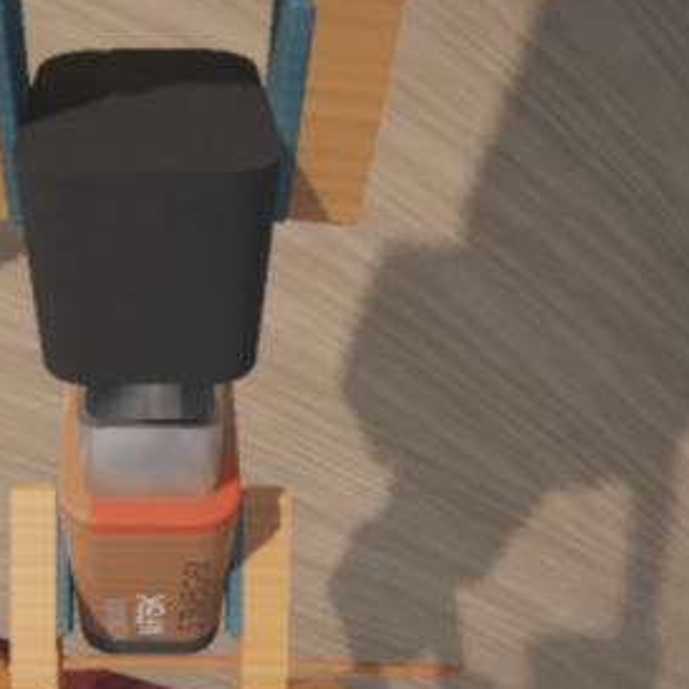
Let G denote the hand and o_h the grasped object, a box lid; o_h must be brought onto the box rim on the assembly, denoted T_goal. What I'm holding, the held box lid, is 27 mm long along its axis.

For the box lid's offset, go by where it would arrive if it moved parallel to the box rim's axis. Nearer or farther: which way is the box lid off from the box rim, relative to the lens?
Nearer

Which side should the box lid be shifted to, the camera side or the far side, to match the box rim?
The far side, 3 mm.

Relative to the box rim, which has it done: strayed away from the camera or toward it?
toward
